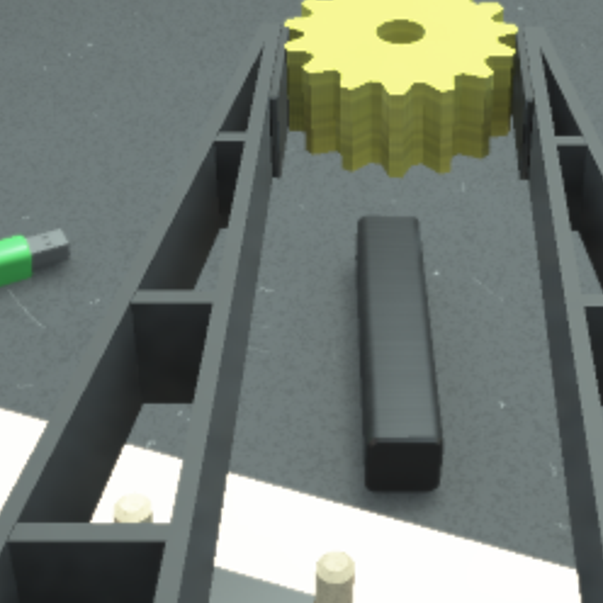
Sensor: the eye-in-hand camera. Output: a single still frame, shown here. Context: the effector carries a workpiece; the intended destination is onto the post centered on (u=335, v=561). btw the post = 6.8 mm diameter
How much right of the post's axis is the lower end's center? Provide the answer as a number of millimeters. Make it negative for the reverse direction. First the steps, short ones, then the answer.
Lower end at (399, 110), post at (335, 561)
Gap along the axis ≈ 82.1 mm
Pushed straight on, it lands at (372, 497)
Its miss has a component of 32.8 px right
Scale that way ≈ 5.72 px/mm
Offset = 32.8 / 5.72 = 5.7 mm
So: 5.7

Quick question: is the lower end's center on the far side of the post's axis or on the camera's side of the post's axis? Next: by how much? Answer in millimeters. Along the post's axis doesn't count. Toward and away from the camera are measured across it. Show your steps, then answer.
Lower end at (399, 110), post at (335, 561)
Gap along the axis ≈ 82.1 mm
Pushed straight on, it lands at (372, 497)
Its miss has a component of 65.7 px away from the camera
Scale that way ≈ 4.63 px/mm
Offset = 65.7 / 4.63 = 14.2 mm
So: Far side, 14.2 mm

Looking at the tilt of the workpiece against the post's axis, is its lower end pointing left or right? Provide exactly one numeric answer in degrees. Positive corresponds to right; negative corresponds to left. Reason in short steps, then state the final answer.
Lower end at (399, 110)
10 mm back along its center line: (400, 53)
If it were straight, that would be at (403, 53)
The difference has a component of 3.3 px left
At about 6.82 px/mm, that's 3.3 / 6.82 = 0.5 mm
Its tail end leans asin(0.5 / 10) = 3° that way, so its lower end points right
So: 3
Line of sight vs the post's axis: 39°
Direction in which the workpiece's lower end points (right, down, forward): [-0.03, 0.87, 0.50]
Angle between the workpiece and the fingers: 90°
